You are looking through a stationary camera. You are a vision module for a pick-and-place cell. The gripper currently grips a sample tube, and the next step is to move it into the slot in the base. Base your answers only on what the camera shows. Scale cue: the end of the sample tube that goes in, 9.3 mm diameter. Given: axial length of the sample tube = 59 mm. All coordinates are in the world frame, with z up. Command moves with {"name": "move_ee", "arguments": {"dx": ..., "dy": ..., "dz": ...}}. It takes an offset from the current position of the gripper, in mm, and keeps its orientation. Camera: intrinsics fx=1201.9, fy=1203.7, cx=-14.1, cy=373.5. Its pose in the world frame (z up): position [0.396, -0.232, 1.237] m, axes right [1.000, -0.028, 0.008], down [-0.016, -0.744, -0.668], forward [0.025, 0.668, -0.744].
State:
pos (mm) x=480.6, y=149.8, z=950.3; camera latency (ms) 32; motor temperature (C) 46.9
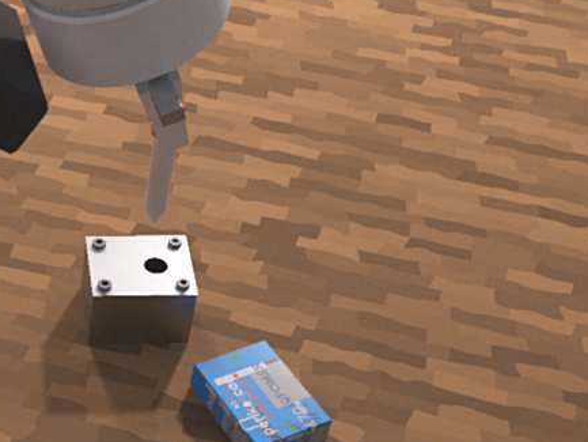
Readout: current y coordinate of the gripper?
149.8
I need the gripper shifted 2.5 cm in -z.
{"name": "move_ee", "arguments": {"dx": 0.0, "dy": 0.0, "dz": -25.0}}
